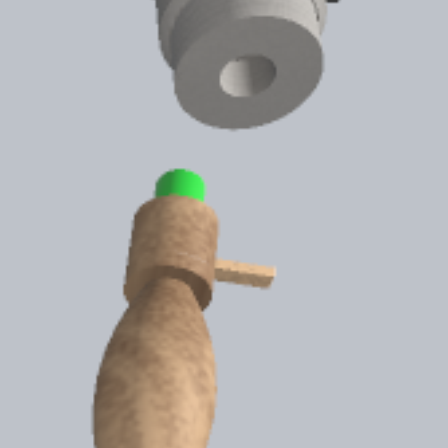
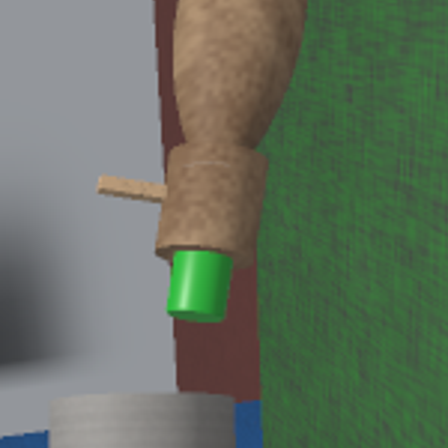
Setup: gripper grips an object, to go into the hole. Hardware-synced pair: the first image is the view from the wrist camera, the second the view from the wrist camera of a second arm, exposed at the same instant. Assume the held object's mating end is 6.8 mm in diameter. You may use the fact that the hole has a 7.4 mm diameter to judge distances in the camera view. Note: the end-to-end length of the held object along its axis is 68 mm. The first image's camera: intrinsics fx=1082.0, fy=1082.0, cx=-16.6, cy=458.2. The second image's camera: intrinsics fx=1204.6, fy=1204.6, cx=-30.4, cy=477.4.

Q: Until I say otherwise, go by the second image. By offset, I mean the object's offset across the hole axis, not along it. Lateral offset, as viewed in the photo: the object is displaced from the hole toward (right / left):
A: Right
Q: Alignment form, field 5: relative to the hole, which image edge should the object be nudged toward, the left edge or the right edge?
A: Left edge
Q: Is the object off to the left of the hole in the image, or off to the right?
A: It's off to the right.
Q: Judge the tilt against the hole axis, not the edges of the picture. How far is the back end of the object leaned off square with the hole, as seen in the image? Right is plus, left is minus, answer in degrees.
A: 9°
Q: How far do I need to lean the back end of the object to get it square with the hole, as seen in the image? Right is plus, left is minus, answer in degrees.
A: -9°
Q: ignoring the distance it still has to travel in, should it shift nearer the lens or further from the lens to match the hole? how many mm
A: nearer the lens, 11.2 mm
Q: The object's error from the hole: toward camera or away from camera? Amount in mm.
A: Away from camera, 11.2 mm.
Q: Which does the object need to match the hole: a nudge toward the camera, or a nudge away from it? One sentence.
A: It needs a nudge toward the camera.
